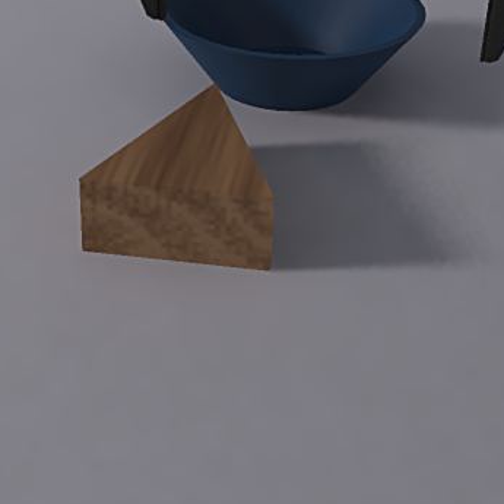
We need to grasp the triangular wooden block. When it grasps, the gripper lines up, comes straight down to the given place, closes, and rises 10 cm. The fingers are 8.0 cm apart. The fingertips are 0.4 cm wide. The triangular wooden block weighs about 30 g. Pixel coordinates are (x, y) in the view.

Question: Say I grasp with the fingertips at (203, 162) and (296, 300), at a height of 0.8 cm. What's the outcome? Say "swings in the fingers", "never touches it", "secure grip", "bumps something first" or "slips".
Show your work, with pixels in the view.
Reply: Way in: a finger hits the triangular wooden block at (197, 116).
Answer: bumps something first
